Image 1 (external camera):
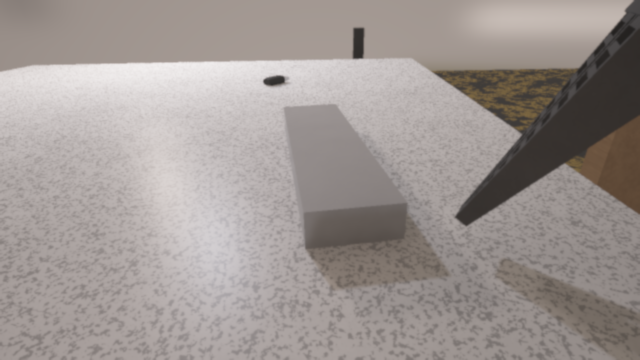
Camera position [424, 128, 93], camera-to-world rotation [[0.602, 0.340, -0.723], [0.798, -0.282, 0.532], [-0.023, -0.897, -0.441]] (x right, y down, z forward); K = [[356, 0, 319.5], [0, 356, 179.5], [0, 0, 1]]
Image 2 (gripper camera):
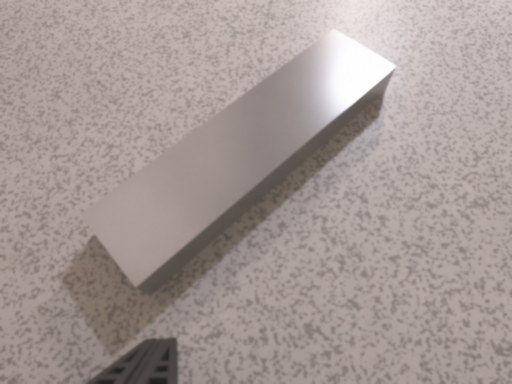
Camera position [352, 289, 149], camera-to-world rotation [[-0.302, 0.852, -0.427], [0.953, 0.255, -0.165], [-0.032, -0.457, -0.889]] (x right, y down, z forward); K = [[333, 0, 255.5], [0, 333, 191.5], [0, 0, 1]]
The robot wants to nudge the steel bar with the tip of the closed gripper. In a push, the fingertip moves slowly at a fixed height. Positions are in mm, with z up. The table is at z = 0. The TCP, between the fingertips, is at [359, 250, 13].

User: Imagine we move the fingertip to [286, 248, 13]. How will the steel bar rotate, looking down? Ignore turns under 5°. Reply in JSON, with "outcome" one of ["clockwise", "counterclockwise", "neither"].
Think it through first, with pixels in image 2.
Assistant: The push goes from [162, 345] to [225, 181].
In image 2, it goes mostly up.
The center of mass is at [255, 143]. Projected to the push's height, it's at [254, 138].
The push's line passes left of the center of mass.
Pushing up, left of the center of mass, turns it clockwise.
Answer: {"outcome": "clockwise"}
